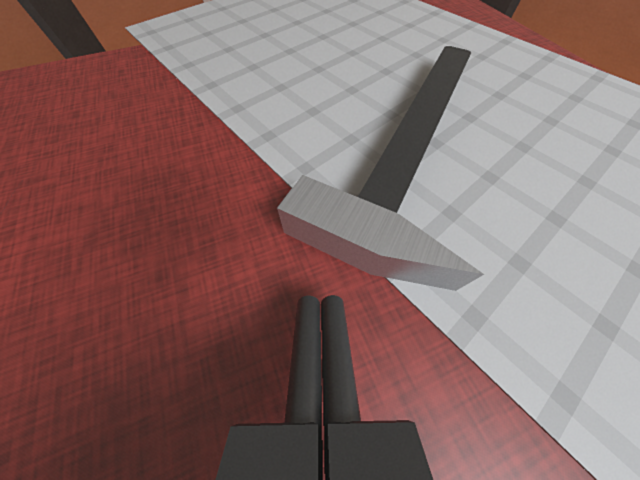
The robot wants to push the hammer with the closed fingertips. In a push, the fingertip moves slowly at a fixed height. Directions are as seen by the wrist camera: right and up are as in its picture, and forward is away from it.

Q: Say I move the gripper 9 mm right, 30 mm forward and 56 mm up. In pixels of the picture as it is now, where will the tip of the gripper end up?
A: (338, 187)

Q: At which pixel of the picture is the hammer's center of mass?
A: (365, 216)

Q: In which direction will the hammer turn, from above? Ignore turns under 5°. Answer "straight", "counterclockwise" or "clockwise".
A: clockwise

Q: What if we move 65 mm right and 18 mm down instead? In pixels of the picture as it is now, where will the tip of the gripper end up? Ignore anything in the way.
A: (477, 351)

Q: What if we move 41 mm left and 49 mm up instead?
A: (221, 189)
